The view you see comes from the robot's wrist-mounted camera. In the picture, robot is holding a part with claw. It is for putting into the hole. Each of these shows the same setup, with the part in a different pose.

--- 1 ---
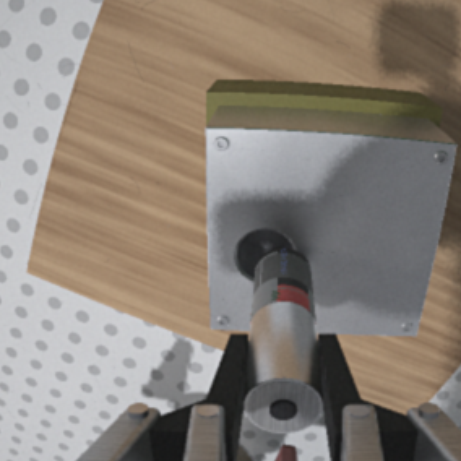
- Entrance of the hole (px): (265, 257)
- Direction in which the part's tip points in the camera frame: [0.00, -0.54, 0.84]

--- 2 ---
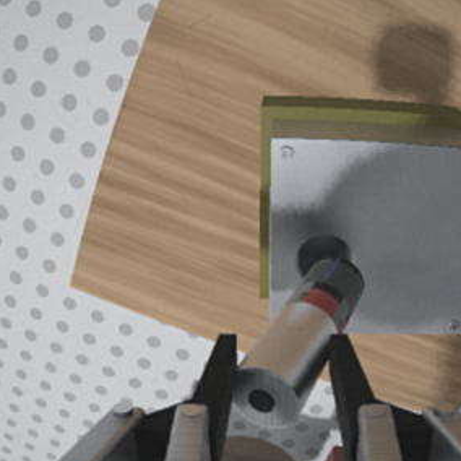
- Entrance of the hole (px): (324, 260)
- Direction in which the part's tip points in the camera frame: [0.37, -0.46, 0.81]

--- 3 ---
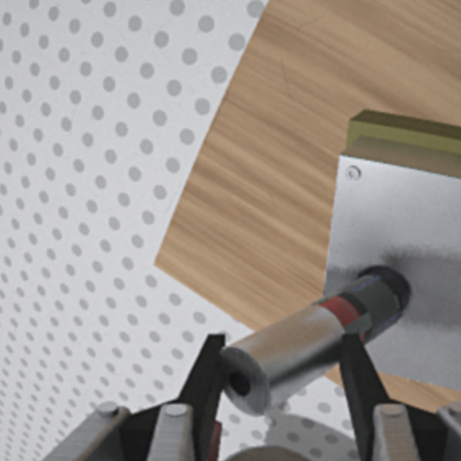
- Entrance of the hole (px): (380, 294)
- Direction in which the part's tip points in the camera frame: [0.65, -0.30, 0.70]

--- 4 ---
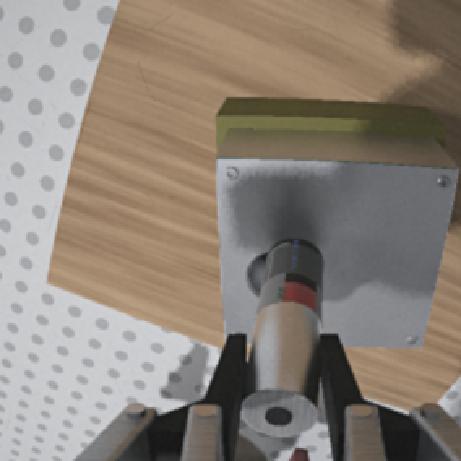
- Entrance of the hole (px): (275, 277)
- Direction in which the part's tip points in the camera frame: [0.08, -0.62, 0.78]

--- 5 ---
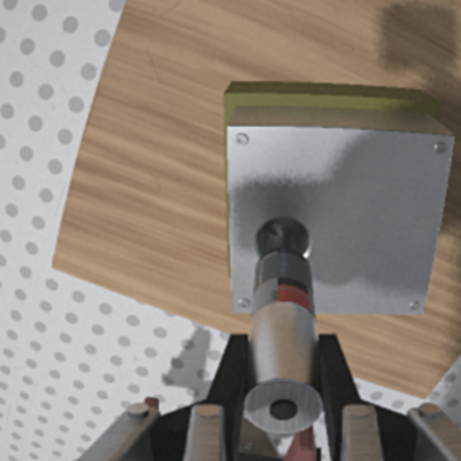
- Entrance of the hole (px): (283, 242)
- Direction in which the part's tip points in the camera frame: [0.00, -0.54, 0.84]

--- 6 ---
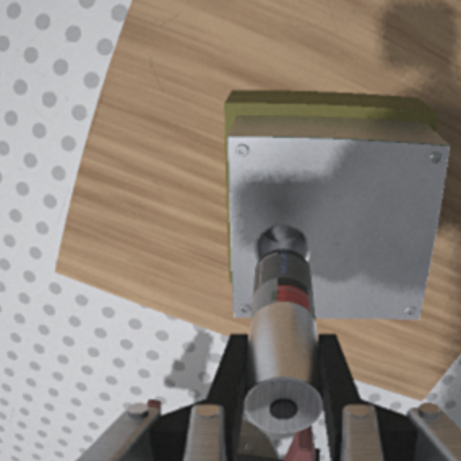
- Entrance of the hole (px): (282, 250)
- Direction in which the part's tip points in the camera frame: [0.00, -0.53, 0.85]
